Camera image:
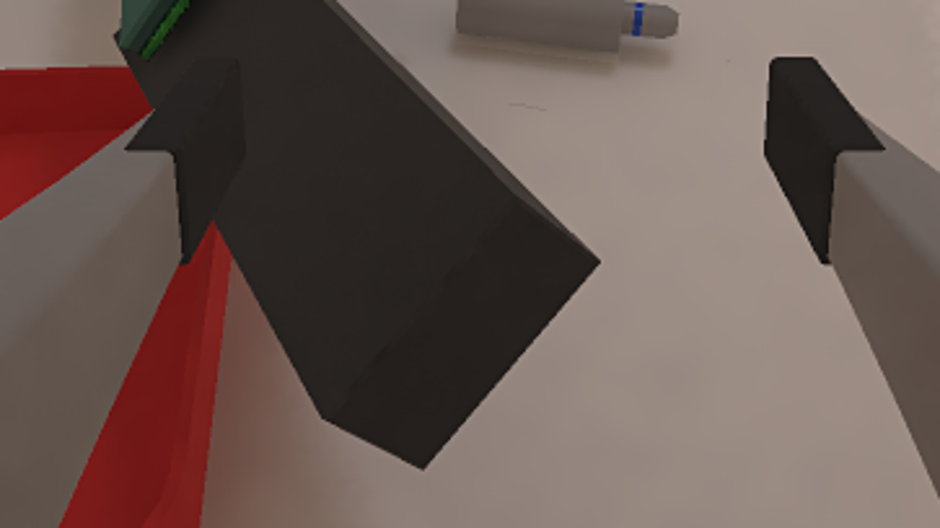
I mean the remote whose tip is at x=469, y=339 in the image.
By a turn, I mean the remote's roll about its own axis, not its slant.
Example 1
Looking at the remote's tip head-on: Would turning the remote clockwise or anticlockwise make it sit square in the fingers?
anticlockwise
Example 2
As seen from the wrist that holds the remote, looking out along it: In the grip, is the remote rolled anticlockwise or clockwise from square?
anticlockwise
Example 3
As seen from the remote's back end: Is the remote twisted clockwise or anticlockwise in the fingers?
anticlockwise
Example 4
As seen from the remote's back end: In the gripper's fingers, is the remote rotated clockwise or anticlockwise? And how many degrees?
anticlockwise, 13 degrees
